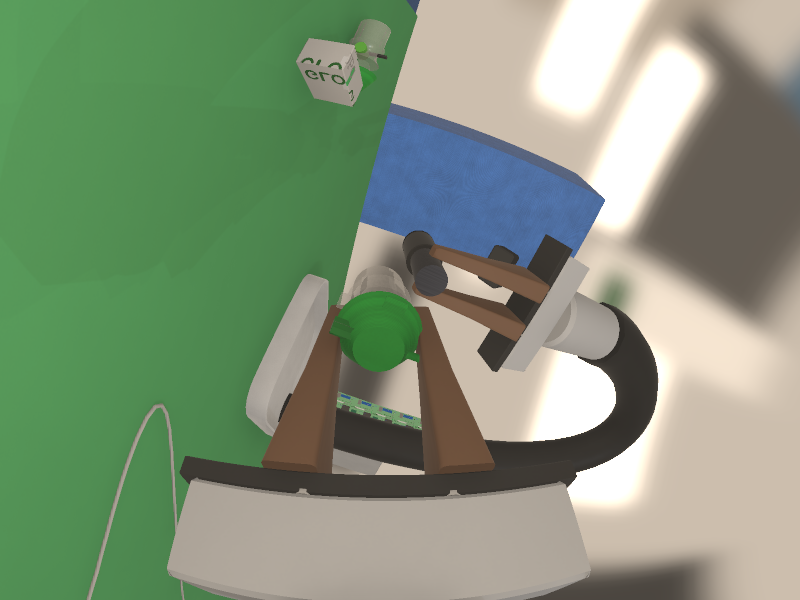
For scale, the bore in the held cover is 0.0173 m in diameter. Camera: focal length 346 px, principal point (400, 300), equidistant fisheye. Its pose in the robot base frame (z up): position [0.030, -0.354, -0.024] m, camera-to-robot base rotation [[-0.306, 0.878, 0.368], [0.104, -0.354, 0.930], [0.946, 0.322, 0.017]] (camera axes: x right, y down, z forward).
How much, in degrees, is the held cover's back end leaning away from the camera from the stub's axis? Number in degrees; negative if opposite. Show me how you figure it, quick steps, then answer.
Leading end at (378, 289)
50 mm back along its center line: (378, 340)
If it were straight, that would be at (376, 343)
The difference has a component of 1.9 px closer to the camera
At about 2.48 px/mm, that's 1.9 / 2.48 = 0.8 mm
Its back end leans asin(0.8 / 50) = 1° that way, so its leading end points farther from the camera
Answer: -1
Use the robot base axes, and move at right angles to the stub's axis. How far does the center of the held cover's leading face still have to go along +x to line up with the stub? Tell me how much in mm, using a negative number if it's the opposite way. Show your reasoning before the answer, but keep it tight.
Move right ≈ 26.5 mm, along [-0.45, 0.14, 0.88]
Move farther from the camera ≈ 2.9 mm, along [0.89, 0.07, 0.45]
x: 26.5 × -0.45 + 2.9 × 0.89 = -9.3 mm
Answer: -9.3
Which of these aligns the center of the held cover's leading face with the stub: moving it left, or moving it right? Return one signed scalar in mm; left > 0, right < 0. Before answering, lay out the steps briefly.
Leading end at (378, 289), stub at (431, 281)
Gap along the axis ≈ 7.3 mm
Pushed straight on, it lands at (378, 284)
Its miss has a component of 52.9 px left
Scale that way ≈ 2.0 px/mm
Offset = 52.9 / 2.0 = 26.4 mm
Answer: -26.4
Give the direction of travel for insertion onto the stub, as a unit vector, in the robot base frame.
[0.00, 0.99, -0.16]
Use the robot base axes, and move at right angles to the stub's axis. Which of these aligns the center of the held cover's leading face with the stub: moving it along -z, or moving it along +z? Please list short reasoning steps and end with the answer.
Move right ≈ 26.5 mm, along [-0.45, 0.14, 0.88]
Move farther from the camera ≈ 2.9 mm, along [0.89, 0.07, 0.45]
z: 26.5 × 0.88 + 2.9 × 0.45 = 24.6 mm
Answer: +z
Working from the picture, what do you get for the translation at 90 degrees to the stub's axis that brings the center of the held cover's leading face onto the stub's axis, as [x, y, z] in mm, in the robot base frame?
[-9.4, 3.9, 24.6]
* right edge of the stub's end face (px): (447, 278)
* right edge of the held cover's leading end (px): (403, 285)
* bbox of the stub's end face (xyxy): [415, 265, 448, 296]
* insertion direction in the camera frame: [-0.05, -0.40, 0.92]
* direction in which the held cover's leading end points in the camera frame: [-0.06, -0.38, 0.92]
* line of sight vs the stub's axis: 22°
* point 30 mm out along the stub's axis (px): (440, 305)
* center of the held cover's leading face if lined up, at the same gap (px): (433, 286)
